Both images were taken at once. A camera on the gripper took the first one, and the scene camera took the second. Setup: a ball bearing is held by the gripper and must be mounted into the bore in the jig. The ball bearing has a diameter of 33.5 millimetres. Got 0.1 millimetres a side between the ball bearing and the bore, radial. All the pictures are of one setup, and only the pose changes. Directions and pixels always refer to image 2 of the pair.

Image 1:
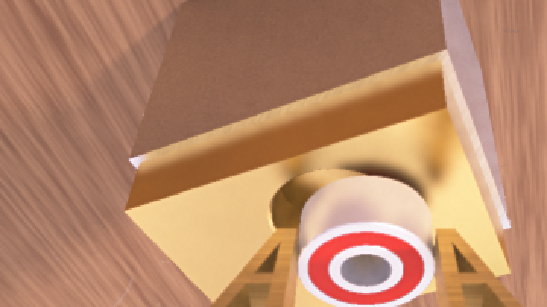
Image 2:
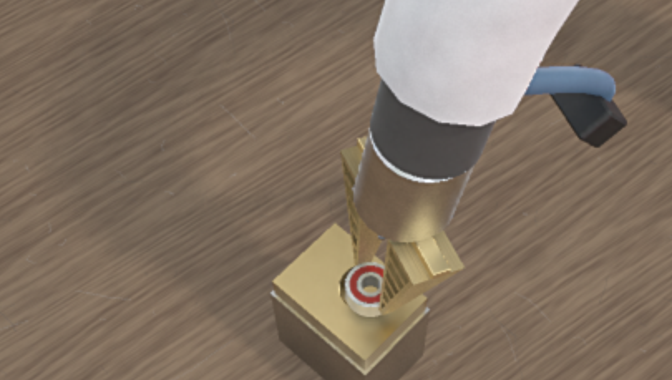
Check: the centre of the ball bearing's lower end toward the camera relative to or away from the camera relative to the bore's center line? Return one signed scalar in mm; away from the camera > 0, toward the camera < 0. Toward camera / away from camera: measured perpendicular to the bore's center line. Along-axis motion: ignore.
-6.8
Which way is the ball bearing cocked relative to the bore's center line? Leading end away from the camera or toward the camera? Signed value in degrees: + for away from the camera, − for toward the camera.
0.0
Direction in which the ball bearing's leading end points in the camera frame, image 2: [0.01, 0.38, 0.93]

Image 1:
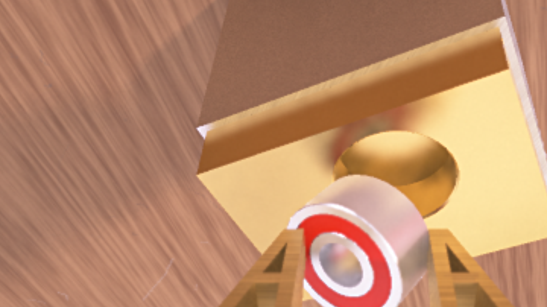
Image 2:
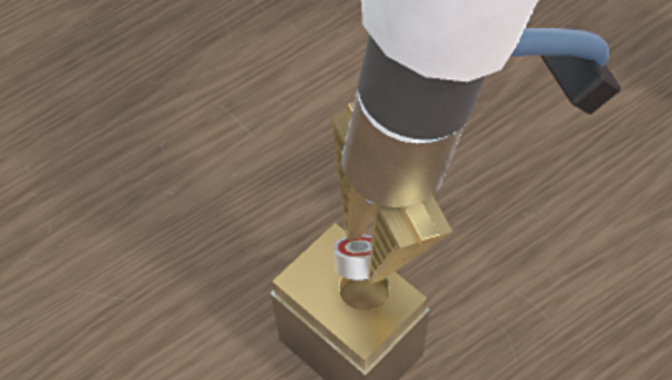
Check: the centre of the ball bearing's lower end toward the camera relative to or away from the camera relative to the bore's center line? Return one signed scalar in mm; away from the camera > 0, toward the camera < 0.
+5.5
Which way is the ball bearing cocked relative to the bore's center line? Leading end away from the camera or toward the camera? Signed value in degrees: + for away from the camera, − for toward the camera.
-33.3
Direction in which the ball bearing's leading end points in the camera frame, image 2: [0.04, 0.82, 0.56]

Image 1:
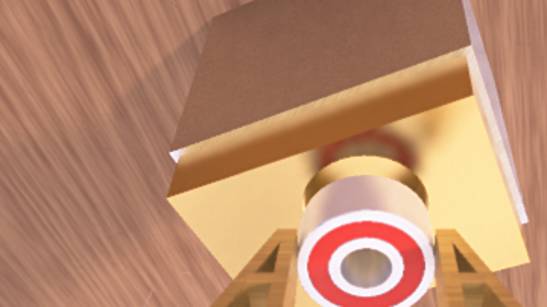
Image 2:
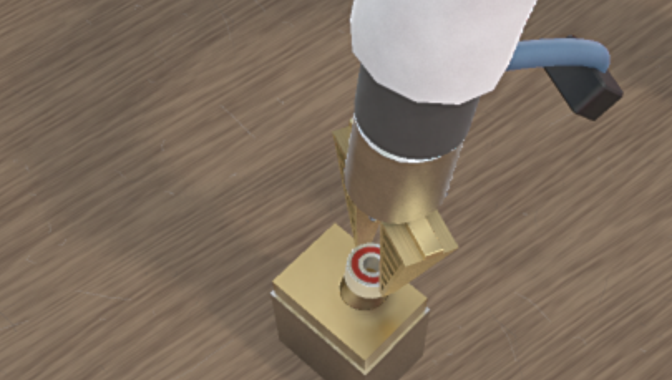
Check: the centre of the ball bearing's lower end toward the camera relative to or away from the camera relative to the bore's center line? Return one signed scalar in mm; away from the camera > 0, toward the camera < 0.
+1.5
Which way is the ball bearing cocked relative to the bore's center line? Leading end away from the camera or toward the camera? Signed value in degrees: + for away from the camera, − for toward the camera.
-2.9
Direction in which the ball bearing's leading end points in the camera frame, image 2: [-0.12, 0.42, 0.90]

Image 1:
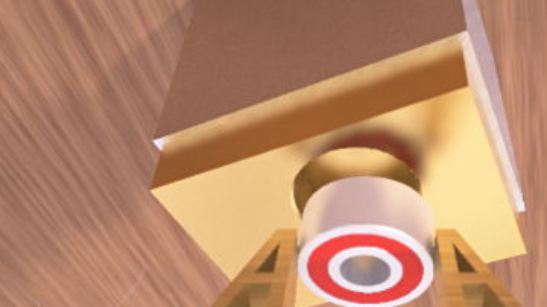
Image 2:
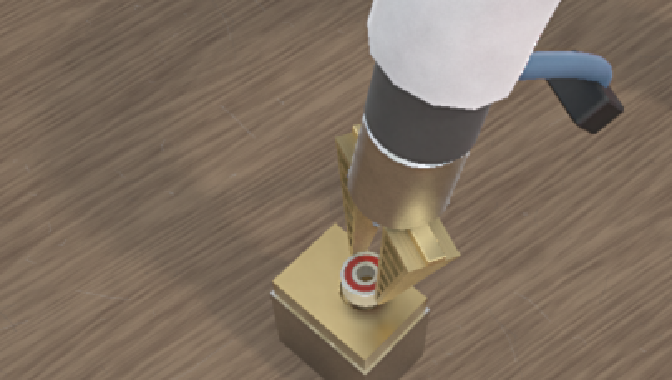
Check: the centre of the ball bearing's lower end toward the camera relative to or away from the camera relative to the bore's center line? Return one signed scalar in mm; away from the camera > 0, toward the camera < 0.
-2.6
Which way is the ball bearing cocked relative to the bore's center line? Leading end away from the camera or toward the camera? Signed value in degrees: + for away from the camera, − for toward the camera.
-1.7
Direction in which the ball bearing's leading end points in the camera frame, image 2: [0.06, 0.41, 0.91]
